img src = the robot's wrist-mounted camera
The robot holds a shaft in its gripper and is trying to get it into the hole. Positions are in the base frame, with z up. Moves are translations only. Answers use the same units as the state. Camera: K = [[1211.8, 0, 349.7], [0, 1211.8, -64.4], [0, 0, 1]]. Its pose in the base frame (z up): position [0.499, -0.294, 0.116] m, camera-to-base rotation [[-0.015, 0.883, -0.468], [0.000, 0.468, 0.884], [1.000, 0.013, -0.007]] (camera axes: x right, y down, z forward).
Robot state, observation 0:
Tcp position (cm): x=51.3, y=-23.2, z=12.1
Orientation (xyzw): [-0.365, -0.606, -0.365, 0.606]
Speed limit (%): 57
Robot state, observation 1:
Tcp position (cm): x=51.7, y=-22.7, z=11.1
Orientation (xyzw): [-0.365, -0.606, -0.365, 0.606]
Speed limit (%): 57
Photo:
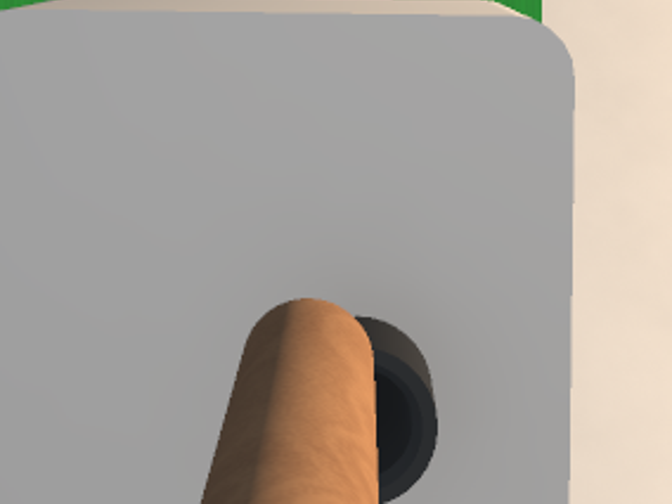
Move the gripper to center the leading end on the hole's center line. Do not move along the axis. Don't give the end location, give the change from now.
x=1.5, y=0.8, z=0.5
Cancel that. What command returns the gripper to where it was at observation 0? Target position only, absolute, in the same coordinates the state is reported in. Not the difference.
x=51.3, y=-23.2, z=12.1
